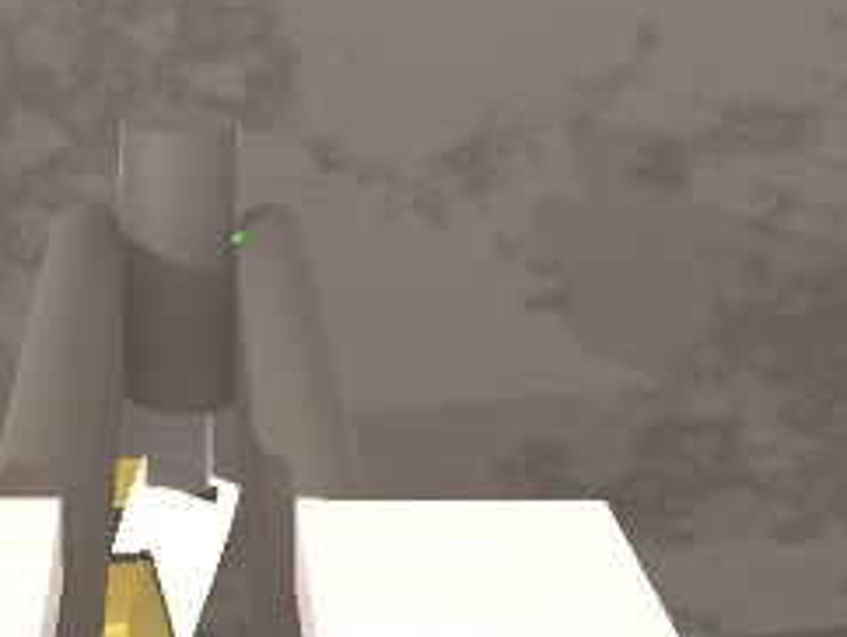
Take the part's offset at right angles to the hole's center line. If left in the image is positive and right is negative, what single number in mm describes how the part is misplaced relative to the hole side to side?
+0.9 mm
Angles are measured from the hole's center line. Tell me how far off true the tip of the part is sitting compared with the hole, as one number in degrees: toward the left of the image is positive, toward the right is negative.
-16°
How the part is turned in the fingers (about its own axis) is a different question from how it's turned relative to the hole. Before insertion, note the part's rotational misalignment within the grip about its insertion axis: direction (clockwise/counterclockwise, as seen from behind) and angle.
Clockwise, 15°
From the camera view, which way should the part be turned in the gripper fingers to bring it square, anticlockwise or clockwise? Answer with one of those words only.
anticlockwise
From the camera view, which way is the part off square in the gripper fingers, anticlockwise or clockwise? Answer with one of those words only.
clockwise
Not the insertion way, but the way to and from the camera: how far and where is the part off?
3.3 mm too close to the camera
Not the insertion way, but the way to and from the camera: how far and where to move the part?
3.3 mm farther from the camera
